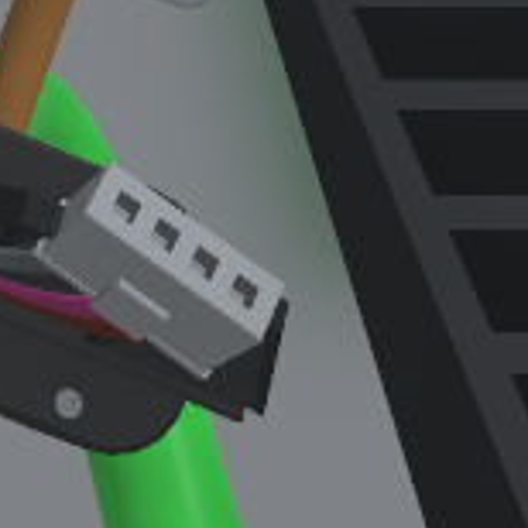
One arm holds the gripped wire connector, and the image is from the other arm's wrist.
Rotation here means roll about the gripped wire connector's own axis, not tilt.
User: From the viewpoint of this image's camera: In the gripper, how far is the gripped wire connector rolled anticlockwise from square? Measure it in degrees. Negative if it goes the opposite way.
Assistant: -14
